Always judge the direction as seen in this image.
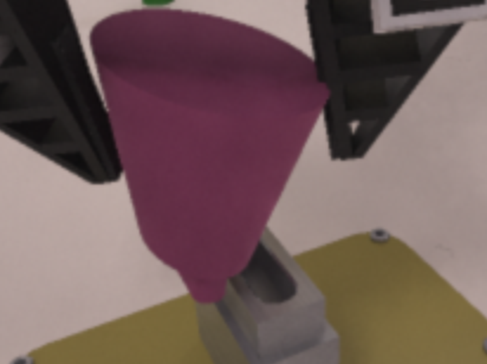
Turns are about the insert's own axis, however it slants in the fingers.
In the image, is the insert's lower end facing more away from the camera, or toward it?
away

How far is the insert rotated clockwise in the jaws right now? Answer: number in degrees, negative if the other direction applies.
-34

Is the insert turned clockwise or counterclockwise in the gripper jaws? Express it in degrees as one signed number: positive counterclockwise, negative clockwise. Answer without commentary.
34
